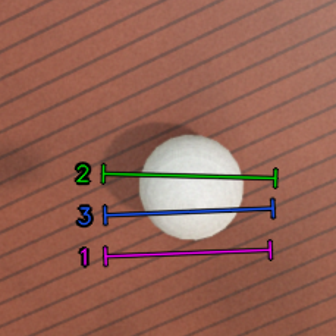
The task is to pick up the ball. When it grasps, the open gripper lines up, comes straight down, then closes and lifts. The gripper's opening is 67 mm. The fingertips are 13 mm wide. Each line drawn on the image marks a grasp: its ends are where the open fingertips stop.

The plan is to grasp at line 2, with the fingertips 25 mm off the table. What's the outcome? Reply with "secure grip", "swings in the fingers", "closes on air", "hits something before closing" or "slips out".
secure grip
